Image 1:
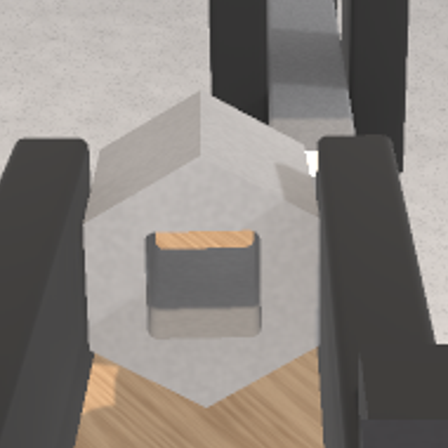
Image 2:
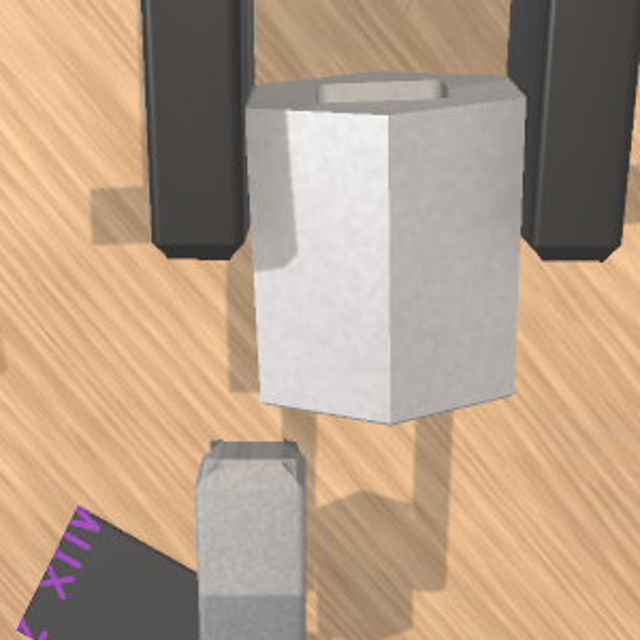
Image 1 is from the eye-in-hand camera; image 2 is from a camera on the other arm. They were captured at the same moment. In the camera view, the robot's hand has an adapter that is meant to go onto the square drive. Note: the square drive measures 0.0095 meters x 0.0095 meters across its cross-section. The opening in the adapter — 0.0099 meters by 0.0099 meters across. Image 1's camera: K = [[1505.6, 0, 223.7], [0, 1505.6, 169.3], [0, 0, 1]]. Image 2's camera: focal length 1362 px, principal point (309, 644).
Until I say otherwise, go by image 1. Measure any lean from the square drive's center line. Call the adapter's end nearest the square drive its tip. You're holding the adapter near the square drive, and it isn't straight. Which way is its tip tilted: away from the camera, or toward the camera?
away
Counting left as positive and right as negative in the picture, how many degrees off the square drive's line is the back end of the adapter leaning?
-2°
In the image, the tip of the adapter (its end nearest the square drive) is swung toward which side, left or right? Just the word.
left
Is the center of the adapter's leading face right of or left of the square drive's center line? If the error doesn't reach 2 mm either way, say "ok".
left
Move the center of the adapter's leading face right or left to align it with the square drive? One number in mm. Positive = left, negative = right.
-11.4
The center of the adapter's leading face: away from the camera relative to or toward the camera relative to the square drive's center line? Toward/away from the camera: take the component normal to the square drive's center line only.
toward
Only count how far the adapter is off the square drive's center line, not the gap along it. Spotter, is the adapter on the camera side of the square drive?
Yes
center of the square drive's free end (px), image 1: (314, 199)
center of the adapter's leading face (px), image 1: (203, 201)
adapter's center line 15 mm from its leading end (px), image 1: (203, 254)
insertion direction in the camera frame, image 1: [0.02, -0.37, 0.93]
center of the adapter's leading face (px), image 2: (384, 377)
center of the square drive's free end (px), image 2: (251, 450)
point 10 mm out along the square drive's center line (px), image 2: (250, 336)
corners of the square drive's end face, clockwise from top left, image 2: (211, 437), (296, 437), (295, 464), (204, 463)
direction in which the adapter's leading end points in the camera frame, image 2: [0.04, 0.87, 0.49]
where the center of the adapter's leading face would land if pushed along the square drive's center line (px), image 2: (382, 461)
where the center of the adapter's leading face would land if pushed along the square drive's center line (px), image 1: (206, 174)
